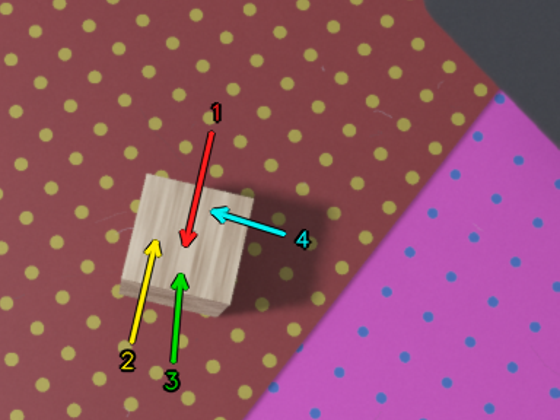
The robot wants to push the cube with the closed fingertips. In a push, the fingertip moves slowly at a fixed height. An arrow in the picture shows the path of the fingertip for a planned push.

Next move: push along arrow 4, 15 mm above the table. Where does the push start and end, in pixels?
From [283, 233] to [213, 211]

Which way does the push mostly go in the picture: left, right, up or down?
left

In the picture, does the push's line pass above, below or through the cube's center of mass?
Above it

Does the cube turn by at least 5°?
Yes
